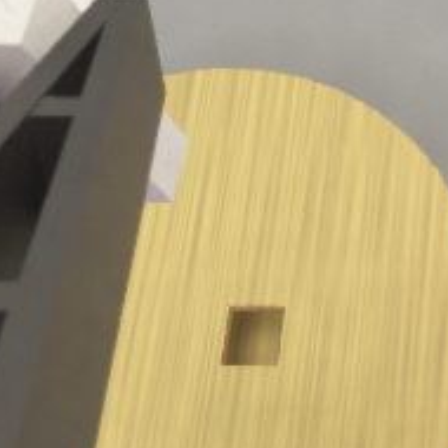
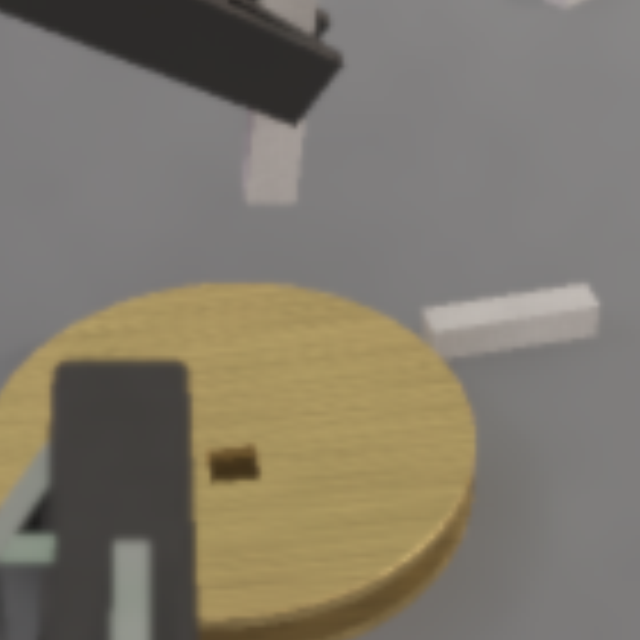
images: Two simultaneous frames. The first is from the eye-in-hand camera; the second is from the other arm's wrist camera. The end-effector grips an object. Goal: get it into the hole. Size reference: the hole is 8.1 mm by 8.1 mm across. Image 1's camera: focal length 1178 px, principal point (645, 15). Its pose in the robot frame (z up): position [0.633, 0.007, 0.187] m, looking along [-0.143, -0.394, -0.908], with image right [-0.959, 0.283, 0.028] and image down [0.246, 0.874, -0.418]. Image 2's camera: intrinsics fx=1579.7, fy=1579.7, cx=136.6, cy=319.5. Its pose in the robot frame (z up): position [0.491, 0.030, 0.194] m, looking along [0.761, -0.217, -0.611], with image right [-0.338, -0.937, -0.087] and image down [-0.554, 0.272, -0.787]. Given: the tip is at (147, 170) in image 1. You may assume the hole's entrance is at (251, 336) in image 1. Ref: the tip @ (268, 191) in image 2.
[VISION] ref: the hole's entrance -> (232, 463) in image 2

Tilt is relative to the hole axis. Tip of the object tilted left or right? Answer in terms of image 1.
Right
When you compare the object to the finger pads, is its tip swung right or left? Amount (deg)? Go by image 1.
Right, 4.0°
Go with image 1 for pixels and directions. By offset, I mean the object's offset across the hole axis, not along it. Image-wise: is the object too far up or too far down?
Too far up
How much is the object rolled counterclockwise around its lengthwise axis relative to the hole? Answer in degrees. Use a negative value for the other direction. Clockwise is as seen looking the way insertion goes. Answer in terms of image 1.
-1.1
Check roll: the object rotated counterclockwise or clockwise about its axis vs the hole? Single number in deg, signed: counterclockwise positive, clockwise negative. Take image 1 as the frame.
-1.1
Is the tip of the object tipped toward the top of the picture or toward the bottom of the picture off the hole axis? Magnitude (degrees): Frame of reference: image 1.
Down, 7.4°
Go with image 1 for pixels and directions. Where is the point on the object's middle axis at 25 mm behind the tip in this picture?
(32, 49)
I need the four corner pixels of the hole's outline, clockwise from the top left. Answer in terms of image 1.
(228, 307), (283, 308), (276, 365), (219, 364)
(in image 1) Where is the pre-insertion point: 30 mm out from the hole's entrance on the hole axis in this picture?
(183, 293)
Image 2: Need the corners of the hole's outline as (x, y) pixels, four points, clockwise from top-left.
(206, 449), (254, 444), (259, 477), (211, 482)
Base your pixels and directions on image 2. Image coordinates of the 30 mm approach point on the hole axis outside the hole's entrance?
(223, 323)
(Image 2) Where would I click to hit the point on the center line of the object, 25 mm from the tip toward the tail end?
(283, 30)
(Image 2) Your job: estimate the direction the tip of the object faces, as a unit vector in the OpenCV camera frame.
[-0.04, 0.83, 0.55]
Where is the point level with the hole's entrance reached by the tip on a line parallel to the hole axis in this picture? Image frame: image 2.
(280, 472)
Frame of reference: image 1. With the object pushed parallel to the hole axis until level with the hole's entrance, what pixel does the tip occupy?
(282, 283)
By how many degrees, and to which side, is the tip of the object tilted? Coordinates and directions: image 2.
7.1° to the left
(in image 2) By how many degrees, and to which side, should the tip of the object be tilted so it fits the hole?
7.1° to the right
